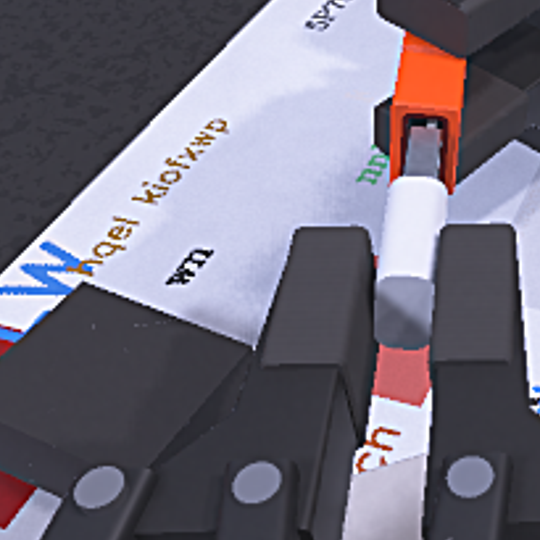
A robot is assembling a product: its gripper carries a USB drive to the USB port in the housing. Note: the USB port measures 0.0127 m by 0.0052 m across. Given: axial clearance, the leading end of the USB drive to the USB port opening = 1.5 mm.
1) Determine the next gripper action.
It's lined up and straight, so slide it straight in.

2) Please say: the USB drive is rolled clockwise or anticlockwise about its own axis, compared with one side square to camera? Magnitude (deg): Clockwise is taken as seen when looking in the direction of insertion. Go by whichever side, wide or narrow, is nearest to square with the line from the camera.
Anticlockwise, 2.5°

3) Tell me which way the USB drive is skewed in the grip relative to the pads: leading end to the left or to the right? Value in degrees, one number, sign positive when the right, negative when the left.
0.0

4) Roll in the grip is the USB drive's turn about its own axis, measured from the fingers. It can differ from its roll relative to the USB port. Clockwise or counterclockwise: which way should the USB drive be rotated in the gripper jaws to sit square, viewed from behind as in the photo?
Counterclockwise

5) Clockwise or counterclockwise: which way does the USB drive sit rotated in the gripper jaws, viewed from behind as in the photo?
Clockwise
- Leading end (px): [424, 157]
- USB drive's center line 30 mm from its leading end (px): [405, 311]
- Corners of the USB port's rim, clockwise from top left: [407, 116], [443, 120], [438, 184], [404, 181]
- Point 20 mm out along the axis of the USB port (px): [411, 247]
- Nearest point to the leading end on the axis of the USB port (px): [423, 158]
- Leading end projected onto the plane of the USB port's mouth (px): [425, 151]
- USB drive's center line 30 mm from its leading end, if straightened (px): [404, 311]
